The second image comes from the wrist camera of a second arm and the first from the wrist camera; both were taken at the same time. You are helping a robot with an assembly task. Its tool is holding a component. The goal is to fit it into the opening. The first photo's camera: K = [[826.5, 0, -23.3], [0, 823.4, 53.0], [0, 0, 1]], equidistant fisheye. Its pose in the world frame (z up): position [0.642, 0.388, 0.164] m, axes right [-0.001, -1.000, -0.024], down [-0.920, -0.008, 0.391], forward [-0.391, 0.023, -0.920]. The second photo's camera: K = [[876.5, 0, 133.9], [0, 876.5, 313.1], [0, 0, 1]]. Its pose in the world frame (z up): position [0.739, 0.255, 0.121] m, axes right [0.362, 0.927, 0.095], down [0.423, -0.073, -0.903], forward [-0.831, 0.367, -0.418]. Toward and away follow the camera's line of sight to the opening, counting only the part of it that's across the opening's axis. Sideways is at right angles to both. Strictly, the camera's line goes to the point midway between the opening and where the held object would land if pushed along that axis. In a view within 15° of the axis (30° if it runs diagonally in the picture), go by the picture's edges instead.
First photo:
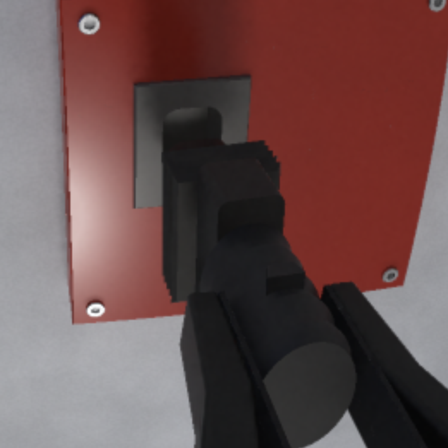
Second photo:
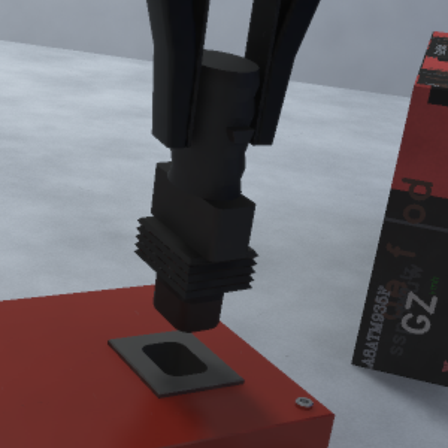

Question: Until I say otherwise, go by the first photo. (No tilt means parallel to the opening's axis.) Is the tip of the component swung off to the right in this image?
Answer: No.
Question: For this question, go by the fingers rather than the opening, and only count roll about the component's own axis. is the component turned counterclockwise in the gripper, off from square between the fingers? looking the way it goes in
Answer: yes
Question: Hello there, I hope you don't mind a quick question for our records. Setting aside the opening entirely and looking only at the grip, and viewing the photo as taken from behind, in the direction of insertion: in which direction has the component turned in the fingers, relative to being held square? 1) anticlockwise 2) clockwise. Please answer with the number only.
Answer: 1
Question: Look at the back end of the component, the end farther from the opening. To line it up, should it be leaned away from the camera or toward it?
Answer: Away
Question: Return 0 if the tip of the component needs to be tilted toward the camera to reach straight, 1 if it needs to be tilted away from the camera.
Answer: 0
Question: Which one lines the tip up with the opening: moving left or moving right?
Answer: Right
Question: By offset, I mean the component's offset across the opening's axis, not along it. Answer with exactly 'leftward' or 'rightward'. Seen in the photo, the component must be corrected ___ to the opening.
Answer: rightward
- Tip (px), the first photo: (196, 178)
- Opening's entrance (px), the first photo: (192, 146)
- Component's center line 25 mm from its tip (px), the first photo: (230, 245)
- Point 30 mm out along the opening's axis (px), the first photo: (225, 228)
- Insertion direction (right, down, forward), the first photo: [0.02, -0.39, 0.92]
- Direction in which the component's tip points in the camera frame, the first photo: [0.00, -0.33, 0.95]
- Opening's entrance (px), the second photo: (174, 358)
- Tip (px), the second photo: (185, 315)
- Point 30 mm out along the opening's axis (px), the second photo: (188, 250)
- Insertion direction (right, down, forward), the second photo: [-0.09, 0.90, 0.42]
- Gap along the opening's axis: 12 mm
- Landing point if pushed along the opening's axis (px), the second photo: (179, 357)
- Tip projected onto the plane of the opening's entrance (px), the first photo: (184, 147)
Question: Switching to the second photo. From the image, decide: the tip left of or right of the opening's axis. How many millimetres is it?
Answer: 1 mm right
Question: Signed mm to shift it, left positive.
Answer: 1 mm
